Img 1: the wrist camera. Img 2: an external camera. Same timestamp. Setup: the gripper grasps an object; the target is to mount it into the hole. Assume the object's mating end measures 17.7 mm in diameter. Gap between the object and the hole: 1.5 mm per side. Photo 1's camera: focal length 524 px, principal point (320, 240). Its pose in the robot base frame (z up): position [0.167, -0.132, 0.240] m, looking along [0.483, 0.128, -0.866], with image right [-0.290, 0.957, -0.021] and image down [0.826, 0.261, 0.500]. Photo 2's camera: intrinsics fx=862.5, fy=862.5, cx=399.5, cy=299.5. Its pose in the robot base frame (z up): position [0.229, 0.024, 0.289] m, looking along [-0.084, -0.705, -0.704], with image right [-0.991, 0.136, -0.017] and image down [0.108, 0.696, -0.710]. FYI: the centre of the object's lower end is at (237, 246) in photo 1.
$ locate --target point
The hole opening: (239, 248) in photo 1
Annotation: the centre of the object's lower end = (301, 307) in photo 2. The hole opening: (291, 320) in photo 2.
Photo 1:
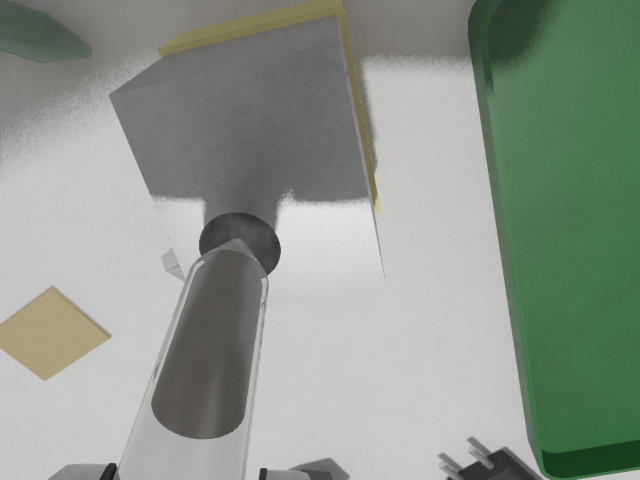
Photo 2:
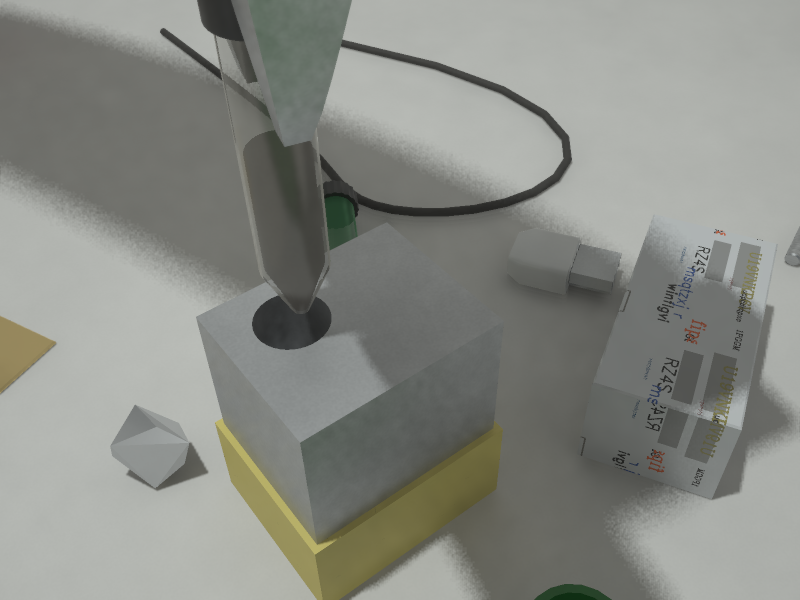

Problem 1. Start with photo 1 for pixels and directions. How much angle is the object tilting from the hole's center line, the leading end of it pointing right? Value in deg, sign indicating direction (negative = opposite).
-2
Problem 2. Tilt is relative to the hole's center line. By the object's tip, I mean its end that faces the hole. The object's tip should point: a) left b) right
b
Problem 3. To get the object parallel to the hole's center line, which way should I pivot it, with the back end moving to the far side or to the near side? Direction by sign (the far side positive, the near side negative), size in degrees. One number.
0
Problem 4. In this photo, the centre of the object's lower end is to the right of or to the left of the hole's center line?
Left
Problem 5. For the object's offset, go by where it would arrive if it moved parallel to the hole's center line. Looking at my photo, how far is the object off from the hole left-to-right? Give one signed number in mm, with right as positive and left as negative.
-0.8 mm
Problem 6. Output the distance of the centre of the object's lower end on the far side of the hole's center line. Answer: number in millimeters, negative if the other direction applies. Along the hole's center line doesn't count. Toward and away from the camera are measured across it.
-2.8
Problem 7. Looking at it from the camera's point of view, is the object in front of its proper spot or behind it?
front
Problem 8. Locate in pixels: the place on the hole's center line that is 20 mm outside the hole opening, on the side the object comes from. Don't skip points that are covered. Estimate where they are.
(225, 296)
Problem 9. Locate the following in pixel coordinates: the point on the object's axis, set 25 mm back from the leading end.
(221, 310)
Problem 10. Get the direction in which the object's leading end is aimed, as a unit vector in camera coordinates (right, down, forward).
[-0.01, -0.51, 0.86]
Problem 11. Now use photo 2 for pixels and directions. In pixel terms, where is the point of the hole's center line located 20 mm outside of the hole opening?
(283, 263)
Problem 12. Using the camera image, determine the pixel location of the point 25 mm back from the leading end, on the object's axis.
(290, 236)
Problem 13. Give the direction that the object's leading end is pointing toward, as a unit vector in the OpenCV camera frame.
[0.02, 0.69, 0.73]
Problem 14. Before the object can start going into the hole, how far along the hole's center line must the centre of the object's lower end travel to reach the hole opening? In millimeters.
3.4 mm
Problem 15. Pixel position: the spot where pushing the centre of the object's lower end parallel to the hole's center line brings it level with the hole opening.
(302, 317)
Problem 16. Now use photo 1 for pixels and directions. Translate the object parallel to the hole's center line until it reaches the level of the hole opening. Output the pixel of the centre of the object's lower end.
(239, 239)
